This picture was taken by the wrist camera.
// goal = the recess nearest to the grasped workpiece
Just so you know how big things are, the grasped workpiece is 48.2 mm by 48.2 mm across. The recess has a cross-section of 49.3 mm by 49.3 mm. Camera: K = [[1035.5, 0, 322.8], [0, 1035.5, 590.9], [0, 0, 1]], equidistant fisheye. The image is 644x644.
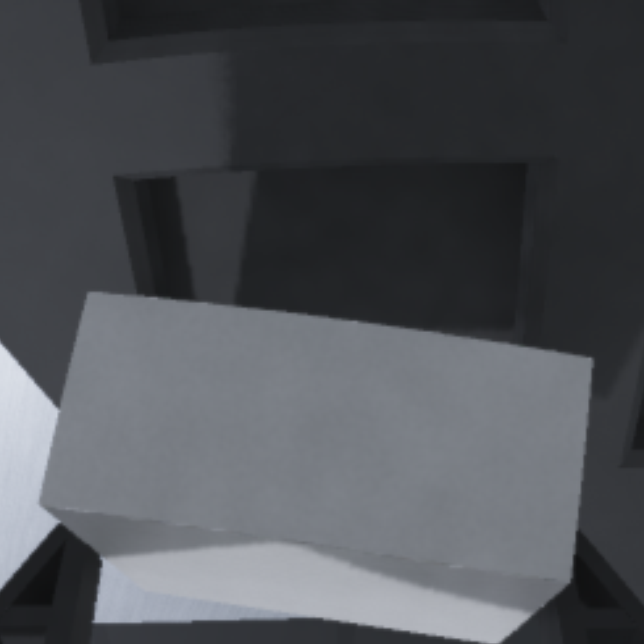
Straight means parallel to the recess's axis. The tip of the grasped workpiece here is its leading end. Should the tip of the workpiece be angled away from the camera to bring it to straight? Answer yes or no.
yes

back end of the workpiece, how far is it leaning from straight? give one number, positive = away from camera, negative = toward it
+29°

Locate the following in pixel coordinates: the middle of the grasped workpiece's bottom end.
[340, 404]

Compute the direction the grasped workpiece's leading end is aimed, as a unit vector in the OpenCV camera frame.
[0.16, -0.98, 0.15]

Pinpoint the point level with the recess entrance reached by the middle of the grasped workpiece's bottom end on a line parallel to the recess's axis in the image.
[339, 296]

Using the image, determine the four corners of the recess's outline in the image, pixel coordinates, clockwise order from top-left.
[131, 187], [541, 171], [513, 460], [188, 471]

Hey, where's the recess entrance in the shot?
[343, 334]

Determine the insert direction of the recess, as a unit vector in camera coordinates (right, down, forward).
[0.00, -0.79, 0.62]

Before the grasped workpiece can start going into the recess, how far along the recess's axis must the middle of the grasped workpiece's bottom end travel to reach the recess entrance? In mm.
21.5 mm

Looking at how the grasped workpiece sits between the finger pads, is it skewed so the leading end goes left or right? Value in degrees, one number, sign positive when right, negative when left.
9

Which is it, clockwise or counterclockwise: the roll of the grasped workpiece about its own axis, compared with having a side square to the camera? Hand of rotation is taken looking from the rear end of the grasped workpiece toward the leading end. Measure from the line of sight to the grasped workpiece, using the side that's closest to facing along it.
counterclockwise

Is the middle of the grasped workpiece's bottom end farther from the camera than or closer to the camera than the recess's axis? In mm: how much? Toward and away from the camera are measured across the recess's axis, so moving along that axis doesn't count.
6.4 mm closer

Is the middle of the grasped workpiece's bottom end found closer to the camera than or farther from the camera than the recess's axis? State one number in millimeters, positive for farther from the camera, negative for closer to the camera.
-6.4

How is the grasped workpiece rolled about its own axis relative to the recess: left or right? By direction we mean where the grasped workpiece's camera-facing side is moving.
right

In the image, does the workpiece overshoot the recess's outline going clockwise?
Yes.

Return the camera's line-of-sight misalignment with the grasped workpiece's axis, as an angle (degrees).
71

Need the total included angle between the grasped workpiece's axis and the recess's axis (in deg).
30
